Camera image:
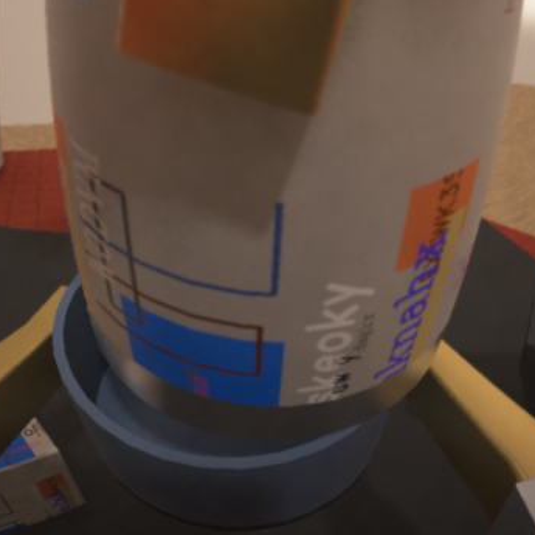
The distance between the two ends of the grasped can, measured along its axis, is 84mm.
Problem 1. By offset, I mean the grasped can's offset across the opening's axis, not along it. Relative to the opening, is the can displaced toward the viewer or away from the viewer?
Toward the viewer
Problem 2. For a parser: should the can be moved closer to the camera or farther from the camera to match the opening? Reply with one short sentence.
It should be moved farther from the camera.
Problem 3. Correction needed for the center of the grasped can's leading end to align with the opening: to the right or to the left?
Left
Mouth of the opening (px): [228, 317]
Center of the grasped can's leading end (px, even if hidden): [267, 300]
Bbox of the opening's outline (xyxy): [63, 224, 394, 456]
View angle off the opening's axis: 42°
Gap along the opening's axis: 7.9 mm
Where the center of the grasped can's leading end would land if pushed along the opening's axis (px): [267, 326]
